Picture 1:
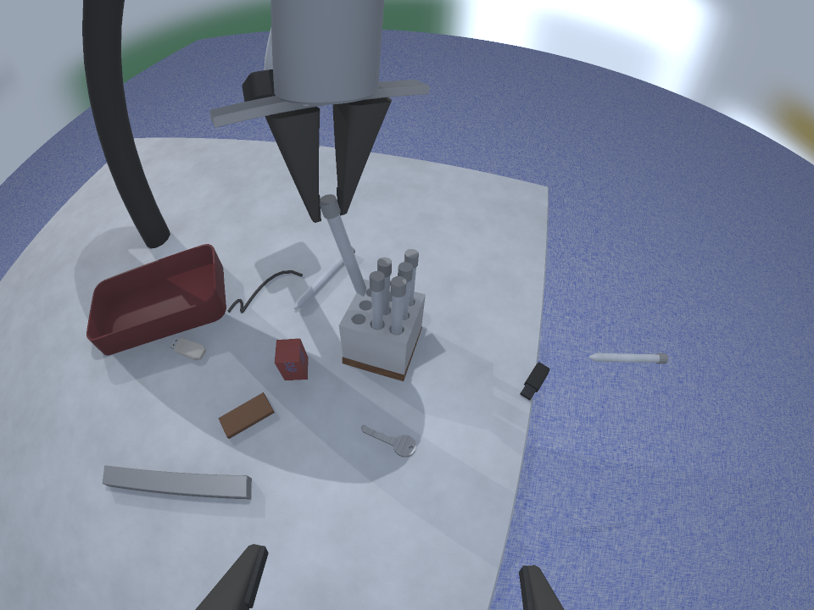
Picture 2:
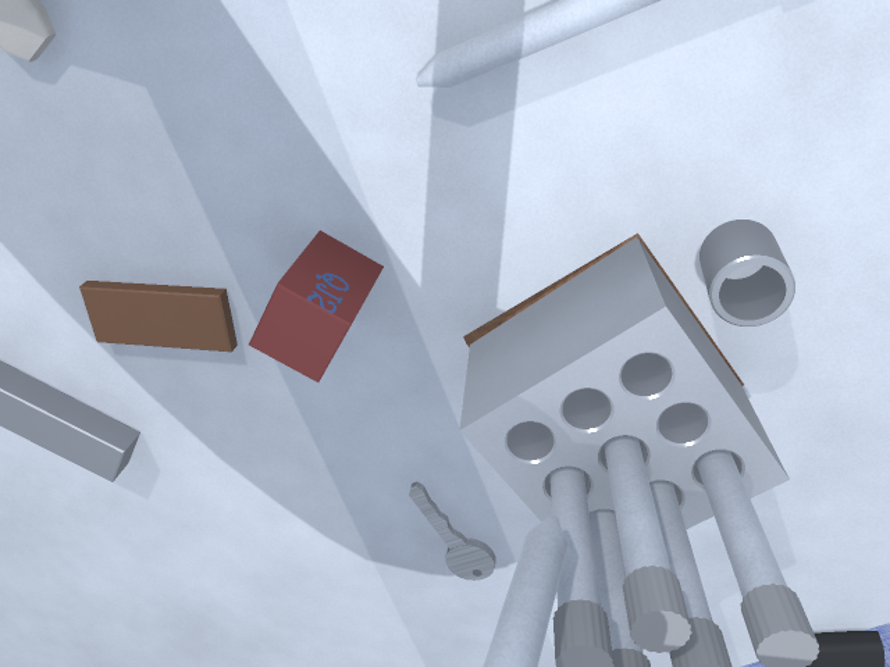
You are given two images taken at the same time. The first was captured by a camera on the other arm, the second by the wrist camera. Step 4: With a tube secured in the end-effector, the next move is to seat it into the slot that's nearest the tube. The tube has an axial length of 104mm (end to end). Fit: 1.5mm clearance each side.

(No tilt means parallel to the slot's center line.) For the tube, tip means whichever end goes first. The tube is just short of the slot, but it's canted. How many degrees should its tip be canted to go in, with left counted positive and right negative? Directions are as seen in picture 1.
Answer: +12°
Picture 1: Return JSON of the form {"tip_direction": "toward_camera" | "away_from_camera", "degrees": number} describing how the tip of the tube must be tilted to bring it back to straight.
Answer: {"tip_direction": "toward_camera", "degrees": 6}
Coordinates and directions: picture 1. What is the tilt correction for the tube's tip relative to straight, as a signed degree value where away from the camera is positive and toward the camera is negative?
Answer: -6°
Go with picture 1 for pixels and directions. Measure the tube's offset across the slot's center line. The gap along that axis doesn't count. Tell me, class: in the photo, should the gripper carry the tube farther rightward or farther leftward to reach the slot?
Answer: It should carry it farther leftward.
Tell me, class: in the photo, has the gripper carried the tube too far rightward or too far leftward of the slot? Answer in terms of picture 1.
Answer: It has carried it too far rightward.
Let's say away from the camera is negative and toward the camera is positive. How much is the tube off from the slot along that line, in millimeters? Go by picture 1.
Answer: -1.3 mm
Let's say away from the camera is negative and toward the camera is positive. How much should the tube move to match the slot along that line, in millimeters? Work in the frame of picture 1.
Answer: +1.3 mm
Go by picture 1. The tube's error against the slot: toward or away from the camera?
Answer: Away
